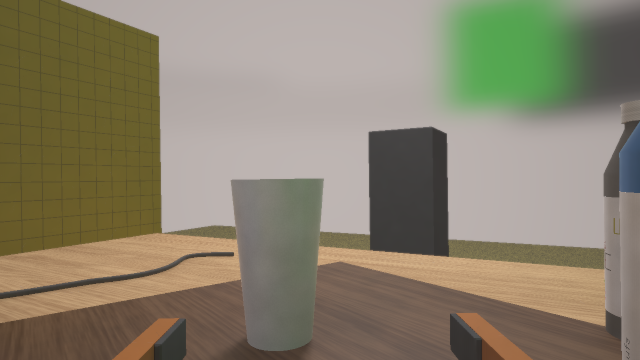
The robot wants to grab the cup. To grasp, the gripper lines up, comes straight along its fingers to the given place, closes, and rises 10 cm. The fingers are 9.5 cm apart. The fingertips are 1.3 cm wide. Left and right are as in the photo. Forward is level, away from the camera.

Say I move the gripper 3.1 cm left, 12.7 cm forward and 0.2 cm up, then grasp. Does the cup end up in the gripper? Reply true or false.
true

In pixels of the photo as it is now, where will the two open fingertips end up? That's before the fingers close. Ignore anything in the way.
[205, 259] and [343, 256]

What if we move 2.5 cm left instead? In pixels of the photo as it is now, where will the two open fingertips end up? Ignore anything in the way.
[116, 337] and [379, 332]

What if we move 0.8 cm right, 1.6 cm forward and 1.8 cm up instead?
[220, 275] and [455, 271]
